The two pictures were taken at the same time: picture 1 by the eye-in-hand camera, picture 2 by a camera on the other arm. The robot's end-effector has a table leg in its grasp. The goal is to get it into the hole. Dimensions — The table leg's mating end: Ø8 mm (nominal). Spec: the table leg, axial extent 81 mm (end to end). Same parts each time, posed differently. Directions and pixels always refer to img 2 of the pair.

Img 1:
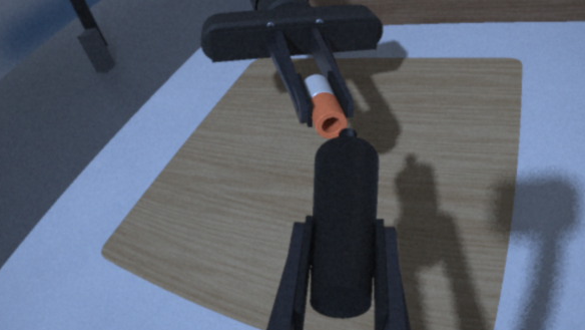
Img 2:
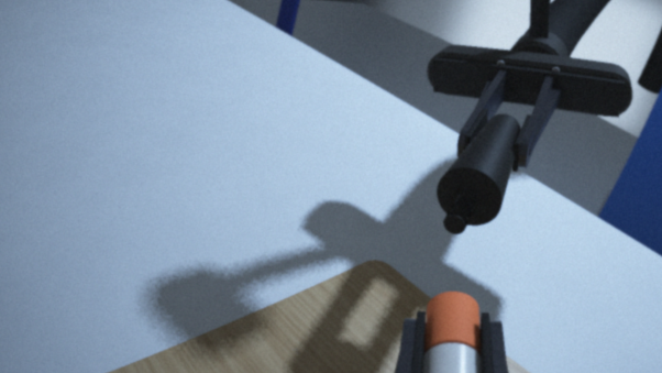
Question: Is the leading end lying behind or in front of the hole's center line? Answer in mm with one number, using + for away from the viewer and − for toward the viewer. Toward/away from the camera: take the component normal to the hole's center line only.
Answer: -13
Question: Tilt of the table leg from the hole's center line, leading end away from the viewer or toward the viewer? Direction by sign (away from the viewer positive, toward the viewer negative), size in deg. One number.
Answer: 0.3
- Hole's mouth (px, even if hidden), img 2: (452, 309)
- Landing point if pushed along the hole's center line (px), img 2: (453, 278)
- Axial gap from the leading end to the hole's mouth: 26 mm

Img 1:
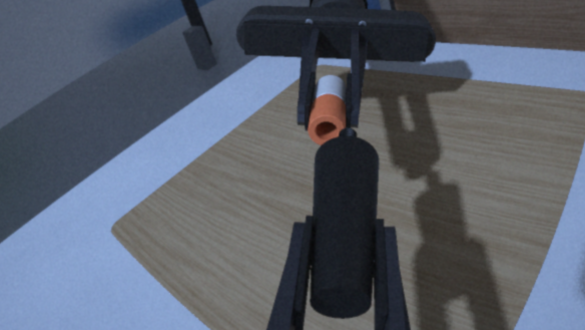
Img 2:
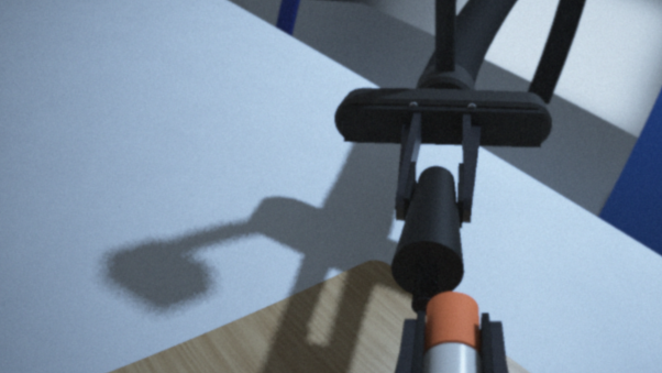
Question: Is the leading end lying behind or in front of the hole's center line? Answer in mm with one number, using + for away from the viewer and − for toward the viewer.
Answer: 1
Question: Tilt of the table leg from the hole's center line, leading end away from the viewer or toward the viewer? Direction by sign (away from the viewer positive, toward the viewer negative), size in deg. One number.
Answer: -1.9
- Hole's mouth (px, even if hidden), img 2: (452, 309)
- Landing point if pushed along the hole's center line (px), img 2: (423, 309)
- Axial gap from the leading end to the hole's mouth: 1 mm

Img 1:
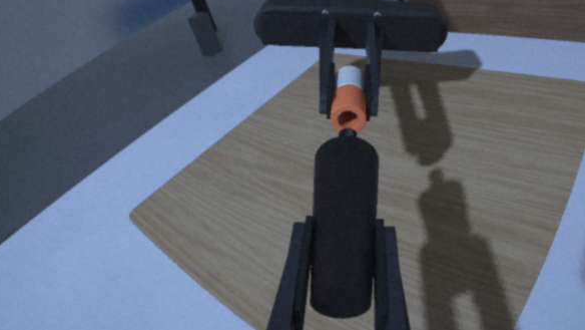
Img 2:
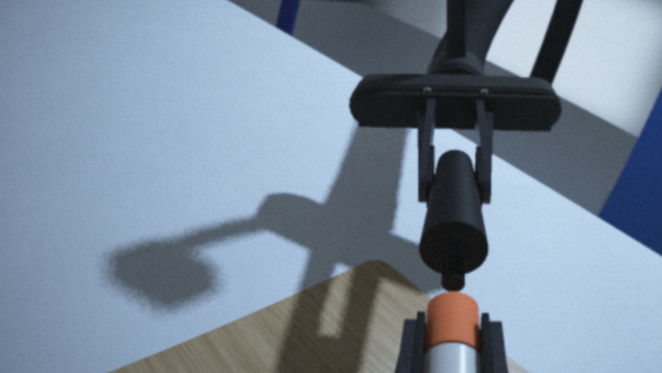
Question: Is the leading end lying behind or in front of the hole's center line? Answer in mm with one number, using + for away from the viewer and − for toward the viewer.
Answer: 0
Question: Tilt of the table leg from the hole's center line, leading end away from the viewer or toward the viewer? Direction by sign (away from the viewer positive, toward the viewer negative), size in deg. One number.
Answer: 0.0
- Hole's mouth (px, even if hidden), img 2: (452, 309)
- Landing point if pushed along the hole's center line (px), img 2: (452, 309)
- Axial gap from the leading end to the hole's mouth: 11 mm

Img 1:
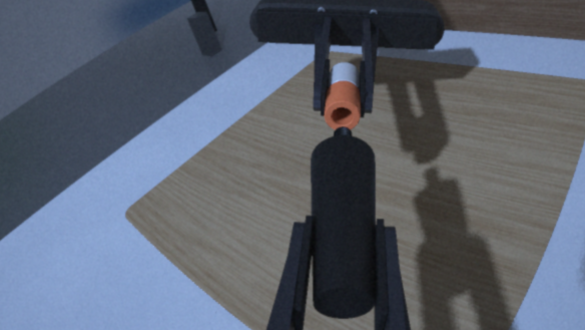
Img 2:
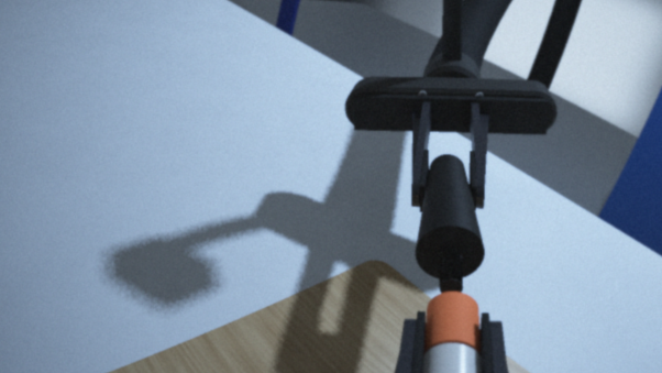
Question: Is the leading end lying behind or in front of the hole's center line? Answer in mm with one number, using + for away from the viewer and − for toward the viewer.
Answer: 2
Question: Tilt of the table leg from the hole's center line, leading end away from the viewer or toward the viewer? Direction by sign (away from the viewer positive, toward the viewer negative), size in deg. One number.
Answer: -0.5
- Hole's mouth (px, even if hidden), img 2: (452, 309)
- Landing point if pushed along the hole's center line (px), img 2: (450, 312)
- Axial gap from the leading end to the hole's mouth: 11 mm

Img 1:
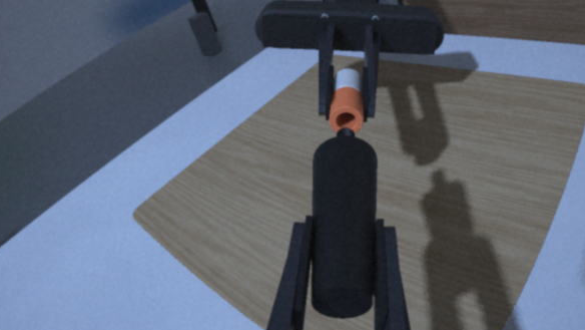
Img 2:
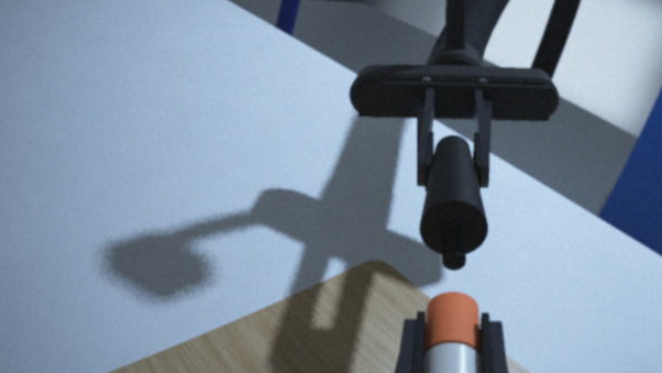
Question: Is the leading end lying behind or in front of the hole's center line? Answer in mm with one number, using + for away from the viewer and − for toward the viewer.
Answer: -4
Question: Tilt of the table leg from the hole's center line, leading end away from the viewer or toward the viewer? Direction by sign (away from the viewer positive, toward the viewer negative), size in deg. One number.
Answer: 0.0
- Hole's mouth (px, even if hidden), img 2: (452, 309)
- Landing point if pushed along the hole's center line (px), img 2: (453, 298)
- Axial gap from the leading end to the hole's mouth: 17 mm

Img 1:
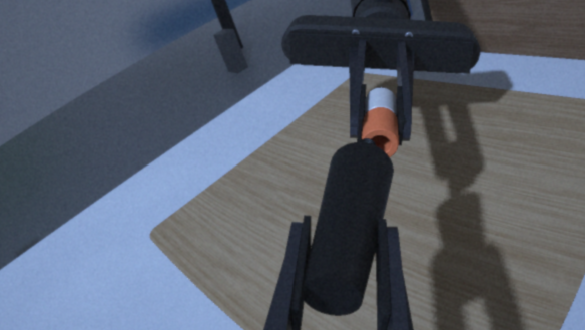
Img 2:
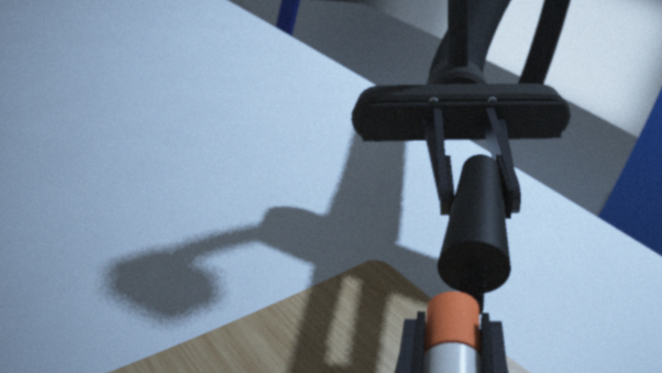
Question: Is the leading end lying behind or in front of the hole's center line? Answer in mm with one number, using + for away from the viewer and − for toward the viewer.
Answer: 1
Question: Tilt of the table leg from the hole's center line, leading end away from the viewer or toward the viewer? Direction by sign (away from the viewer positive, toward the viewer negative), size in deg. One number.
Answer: 2.7
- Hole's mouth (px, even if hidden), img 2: (452, 309)
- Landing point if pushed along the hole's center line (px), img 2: (471, 310)
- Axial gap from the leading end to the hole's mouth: 0 mm
